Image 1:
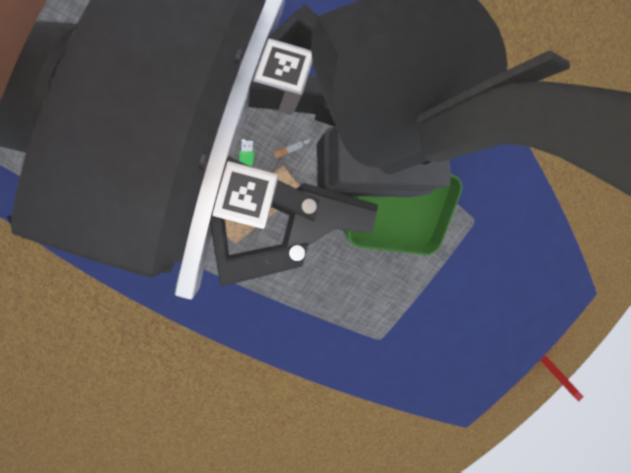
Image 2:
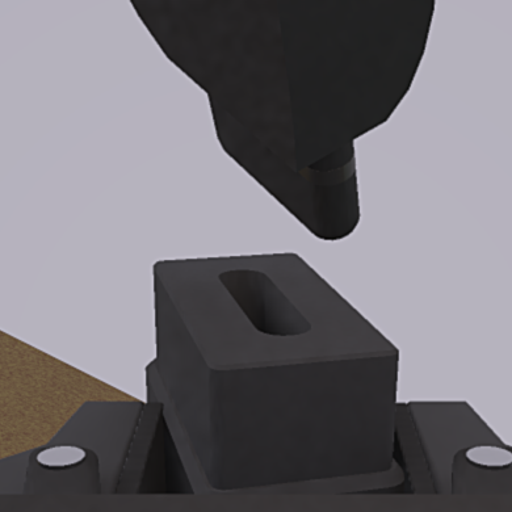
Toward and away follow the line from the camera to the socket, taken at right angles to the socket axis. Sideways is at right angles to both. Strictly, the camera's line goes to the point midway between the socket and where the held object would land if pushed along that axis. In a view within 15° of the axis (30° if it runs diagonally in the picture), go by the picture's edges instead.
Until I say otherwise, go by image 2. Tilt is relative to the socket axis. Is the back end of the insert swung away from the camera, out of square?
No
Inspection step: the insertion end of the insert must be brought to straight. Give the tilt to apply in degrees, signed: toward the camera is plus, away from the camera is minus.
30.6°
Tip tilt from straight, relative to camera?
30.6° away from the camera.
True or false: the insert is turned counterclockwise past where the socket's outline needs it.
True
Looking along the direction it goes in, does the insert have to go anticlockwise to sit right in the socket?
No
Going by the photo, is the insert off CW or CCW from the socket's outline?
It's off 17.1° CCW.
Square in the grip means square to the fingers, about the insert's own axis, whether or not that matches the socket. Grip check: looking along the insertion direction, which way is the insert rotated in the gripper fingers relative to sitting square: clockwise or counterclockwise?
Counterclockwise
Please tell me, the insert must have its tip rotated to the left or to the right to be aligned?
To the left.
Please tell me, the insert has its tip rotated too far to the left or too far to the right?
Too far to the right.
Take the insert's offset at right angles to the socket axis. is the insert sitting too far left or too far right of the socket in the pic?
too far right
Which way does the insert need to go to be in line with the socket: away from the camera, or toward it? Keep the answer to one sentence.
It needs to go toward the camera.
